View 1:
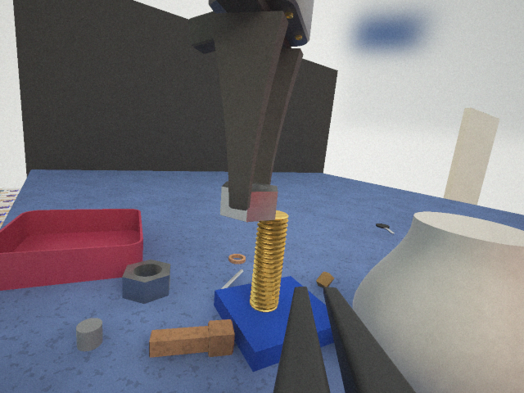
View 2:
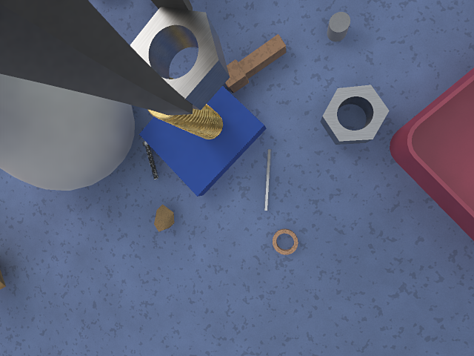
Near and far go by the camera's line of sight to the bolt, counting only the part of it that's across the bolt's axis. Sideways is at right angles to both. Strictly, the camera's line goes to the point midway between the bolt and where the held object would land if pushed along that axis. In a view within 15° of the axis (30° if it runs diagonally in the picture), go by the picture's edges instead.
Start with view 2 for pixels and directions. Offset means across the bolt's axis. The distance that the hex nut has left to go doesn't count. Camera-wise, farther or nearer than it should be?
Nearer
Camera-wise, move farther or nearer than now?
Farther
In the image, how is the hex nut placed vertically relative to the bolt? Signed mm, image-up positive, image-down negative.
+20.0 mm
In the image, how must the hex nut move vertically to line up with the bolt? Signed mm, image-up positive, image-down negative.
-20.0 mm
